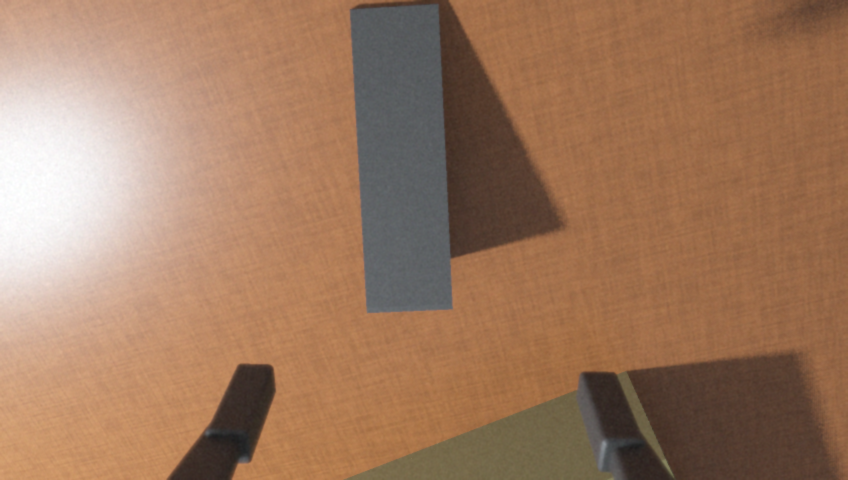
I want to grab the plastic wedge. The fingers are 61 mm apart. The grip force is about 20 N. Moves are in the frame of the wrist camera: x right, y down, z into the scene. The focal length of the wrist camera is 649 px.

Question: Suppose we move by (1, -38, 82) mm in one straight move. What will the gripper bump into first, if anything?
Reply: Nothing
